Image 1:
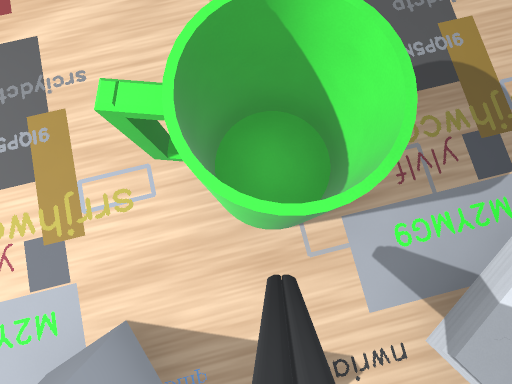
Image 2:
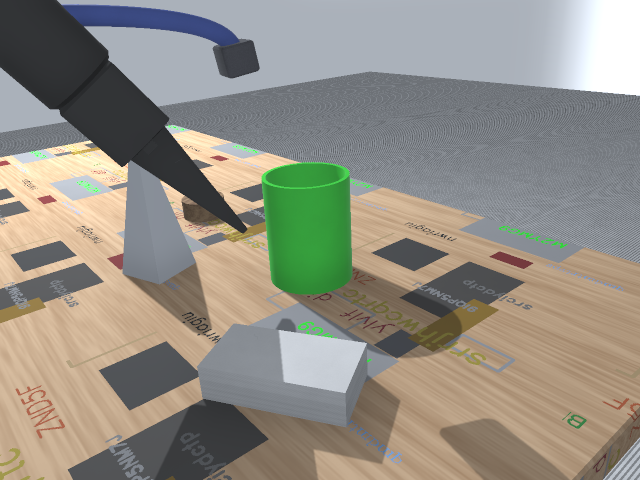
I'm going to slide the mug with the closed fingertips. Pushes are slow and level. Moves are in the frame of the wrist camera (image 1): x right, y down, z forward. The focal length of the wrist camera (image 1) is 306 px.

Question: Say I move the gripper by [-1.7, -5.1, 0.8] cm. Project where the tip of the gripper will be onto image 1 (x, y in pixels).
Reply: [239, 154]

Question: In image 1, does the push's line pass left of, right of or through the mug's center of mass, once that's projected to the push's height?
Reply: Left of it

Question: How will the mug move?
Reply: It slides, and turns clockwise by about 15° (seen from above).

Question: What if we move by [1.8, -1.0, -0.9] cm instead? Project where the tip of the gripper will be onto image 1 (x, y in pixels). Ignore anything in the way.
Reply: [333, 259]

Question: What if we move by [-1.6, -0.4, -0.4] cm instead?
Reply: [238, 271]

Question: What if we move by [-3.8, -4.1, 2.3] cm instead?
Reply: [196, 177]
